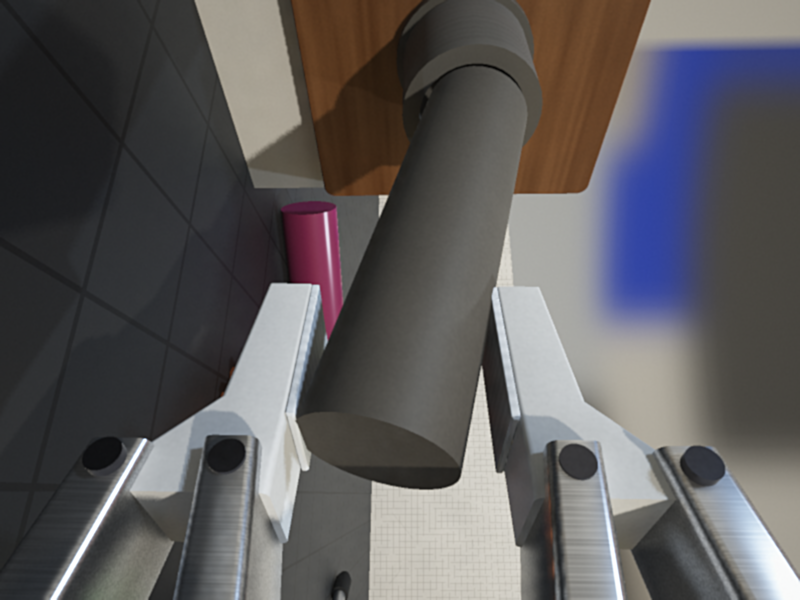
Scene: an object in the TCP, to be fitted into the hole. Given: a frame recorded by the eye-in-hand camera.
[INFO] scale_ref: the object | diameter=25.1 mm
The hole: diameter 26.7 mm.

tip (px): [476, 115]
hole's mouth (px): [471, 114]
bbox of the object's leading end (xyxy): [427, 66, 527, 158]
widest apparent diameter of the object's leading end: 100 px
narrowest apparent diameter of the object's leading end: 91 px
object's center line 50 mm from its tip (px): [433, 258]
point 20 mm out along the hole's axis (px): [477, 162]
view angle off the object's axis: 32°
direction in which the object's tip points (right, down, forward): [0.25, -0.76, 0.59]
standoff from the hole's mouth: 3.1 mm
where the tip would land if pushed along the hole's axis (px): [475, 108]

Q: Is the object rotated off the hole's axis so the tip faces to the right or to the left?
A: right

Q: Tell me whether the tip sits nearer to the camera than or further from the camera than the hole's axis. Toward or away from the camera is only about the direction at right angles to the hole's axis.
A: nearer

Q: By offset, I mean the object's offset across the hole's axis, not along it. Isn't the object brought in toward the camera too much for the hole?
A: Yes
